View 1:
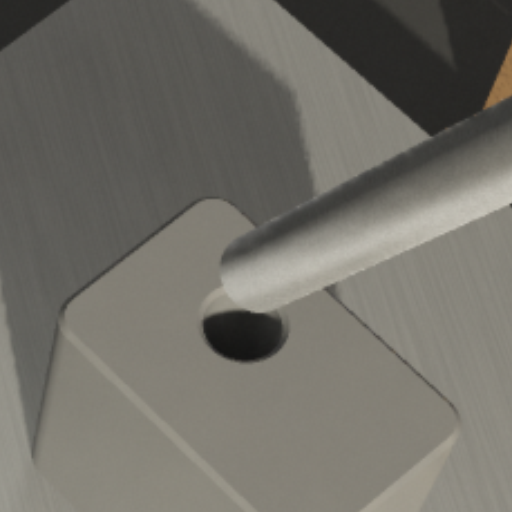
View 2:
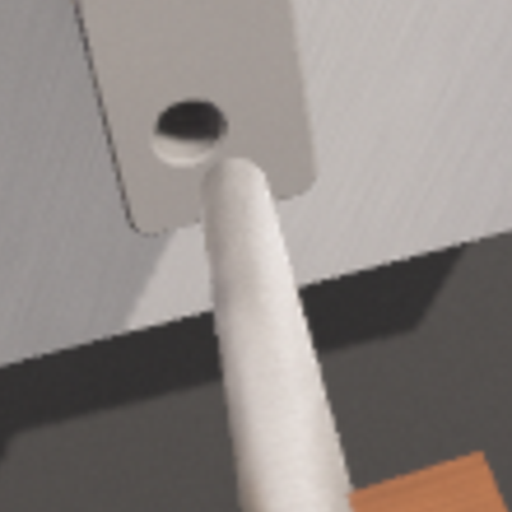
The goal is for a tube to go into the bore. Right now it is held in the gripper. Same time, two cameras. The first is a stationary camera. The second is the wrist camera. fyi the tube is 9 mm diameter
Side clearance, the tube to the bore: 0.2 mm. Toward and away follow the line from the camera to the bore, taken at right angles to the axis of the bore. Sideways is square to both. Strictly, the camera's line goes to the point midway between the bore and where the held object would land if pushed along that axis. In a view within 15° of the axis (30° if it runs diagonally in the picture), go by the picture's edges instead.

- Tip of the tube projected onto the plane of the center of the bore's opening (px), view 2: (210, 117)

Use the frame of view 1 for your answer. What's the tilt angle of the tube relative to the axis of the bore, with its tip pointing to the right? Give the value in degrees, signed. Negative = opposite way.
-22

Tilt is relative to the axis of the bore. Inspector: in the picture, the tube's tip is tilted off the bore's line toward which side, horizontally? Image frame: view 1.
Left
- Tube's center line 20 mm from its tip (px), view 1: (347, 229)
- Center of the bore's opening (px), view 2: (188, 133)
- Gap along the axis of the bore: 0.0173 m
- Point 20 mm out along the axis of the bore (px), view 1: (272, 235)
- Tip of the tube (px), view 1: (256, 273)
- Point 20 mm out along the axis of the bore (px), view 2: (213, 220)

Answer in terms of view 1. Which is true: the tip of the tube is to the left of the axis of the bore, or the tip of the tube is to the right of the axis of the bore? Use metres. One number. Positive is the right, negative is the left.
-0.0003
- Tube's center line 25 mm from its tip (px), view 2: (243, 244)
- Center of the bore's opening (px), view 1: (243, 322)
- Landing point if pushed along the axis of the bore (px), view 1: (232, 347)
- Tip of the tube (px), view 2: (233, 192)

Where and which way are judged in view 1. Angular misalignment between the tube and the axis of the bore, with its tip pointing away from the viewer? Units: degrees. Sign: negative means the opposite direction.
9

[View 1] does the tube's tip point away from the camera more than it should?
yes

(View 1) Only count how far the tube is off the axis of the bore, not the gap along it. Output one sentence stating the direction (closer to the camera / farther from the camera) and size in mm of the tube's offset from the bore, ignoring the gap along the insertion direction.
The tube is 3.6 mm closer to the camera.

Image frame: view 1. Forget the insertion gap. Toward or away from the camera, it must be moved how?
Away from the camera
